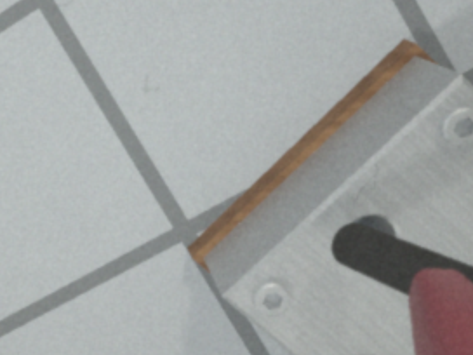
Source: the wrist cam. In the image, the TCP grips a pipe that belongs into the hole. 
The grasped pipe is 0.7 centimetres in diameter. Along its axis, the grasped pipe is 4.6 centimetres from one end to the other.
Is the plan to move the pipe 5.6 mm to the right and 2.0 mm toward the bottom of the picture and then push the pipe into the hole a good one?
Not yet. Swing the pipe's rear end 15 degrees to the left and 7 degrees toward the bottom of the picture, pivoting on its tip. Then make that move, and push it straight in.
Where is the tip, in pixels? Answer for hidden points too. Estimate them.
(351, 244)
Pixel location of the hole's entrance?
(370, 240)
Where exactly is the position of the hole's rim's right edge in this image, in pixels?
(396, 241)
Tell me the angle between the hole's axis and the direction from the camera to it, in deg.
30
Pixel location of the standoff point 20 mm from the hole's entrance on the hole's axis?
(424, 294)
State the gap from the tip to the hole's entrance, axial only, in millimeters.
7.0
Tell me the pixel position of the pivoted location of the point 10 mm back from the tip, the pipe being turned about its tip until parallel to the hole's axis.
(376, 271)
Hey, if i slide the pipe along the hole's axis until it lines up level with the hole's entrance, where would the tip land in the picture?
(336, 228)
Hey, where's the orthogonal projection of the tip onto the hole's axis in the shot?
(387, 257)
